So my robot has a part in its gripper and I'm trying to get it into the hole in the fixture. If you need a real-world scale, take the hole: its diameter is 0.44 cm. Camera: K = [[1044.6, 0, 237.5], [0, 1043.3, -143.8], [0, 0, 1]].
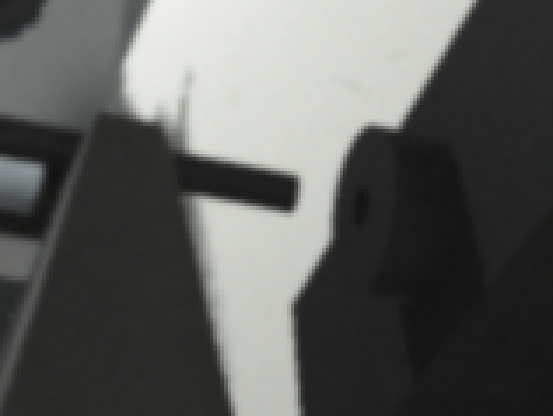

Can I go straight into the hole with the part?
Yes. It's lined up and straight, so slide it straight in.
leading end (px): (293, 194)
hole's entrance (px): (360, 207)
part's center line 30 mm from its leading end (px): (18, 139)
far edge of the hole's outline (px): (353, 205)
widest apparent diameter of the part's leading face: 40 px
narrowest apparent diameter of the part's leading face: 12 px
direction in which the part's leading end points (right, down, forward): [0.95, 0.25, 0.19]
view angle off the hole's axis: 68°
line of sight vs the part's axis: 72°
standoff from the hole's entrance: 7.9 mm
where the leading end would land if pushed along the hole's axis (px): (360, 206)
